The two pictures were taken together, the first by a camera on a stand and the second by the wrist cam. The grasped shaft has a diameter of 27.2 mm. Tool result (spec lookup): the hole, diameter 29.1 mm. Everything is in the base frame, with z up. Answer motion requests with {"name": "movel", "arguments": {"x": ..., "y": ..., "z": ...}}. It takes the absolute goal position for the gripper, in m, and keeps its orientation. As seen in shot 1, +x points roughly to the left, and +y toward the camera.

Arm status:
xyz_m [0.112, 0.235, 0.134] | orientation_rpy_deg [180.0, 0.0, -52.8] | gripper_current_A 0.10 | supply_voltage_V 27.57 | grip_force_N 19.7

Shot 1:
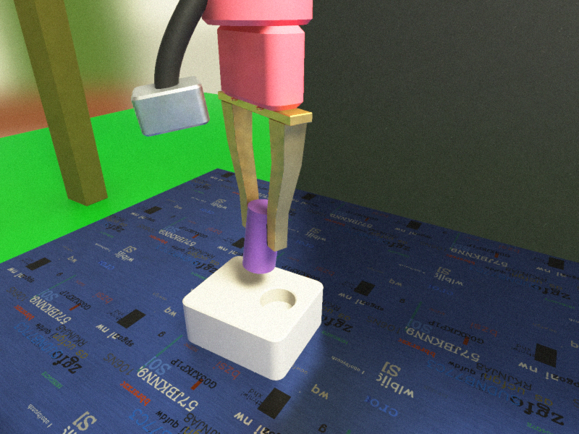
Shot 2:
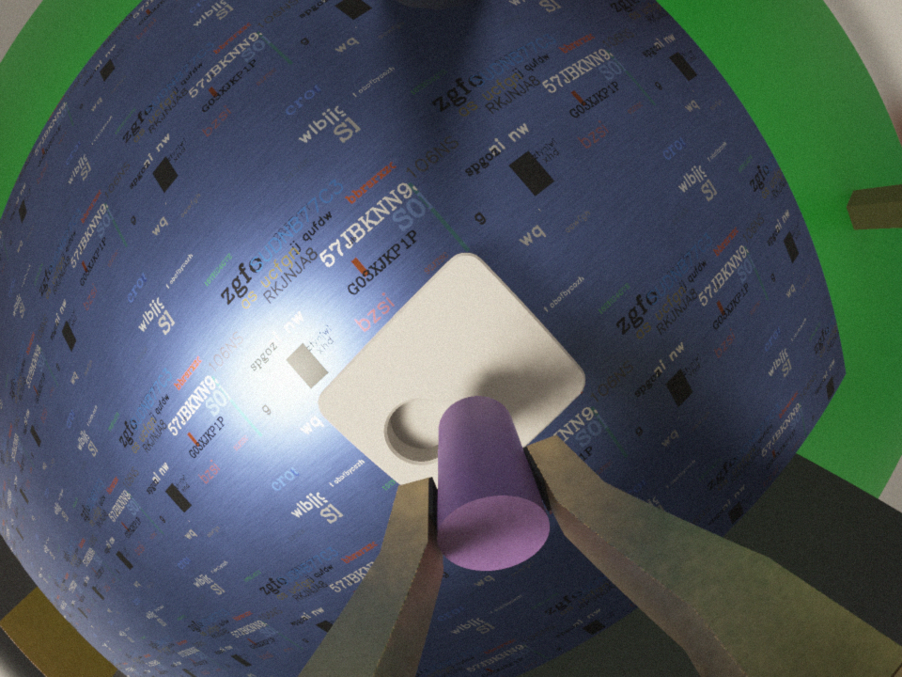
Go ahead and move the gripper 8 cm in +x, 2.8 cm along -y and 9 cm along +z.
{"name": "movel", "arguments": {"x": 0.192, "y": 0.207, "z": 0.224}}
